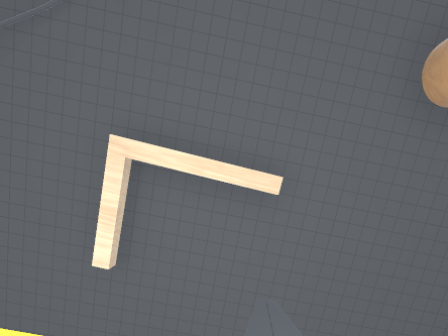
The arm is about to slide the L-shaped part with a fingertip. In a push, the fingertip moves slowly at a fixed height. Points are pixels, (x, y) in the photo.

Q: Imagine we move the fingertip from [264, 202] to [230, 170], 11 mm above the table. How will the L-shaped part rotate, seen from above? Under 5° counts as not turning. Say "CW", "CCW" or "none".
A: CCW
